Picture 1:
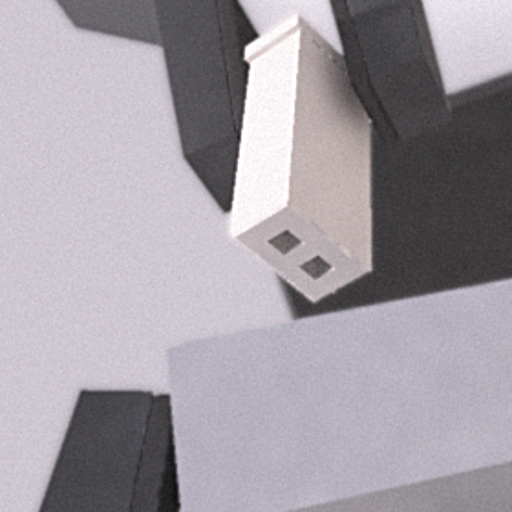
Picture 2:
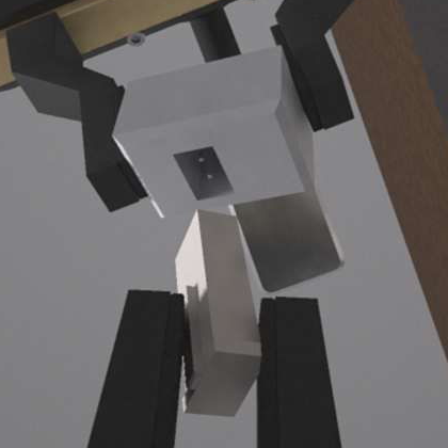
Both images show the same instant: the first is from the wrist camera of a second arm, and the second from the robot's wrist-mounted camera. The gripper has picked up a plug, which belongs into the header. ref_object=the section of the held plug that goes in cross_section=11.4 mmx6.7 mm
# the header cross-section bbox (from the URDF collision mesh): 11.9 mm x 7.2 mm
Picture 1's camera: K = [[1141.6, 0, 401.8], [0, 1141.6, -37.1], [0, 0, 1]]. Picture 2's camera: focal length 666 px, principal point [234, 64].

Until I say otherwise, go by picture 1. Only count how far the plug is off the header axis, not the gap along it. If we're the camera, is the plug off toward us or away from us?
toward us

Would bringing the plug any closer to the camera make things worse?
Yes

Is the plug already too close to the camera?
Yes

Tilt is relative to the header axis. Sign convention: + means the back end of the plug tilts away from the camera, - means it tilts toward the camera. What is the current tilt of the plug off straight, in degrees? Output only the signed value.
+3

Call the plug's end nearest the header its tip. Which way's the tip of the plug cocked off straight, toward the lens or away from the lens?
Toward

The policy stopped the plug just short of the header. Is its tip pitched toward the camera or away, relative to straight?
Its tip is pitched toward the camera.

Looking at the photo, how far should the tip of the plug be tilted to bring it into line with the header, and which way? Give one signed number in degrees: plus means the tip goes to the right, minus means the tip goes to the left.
12°

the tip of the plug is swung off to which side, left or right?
left
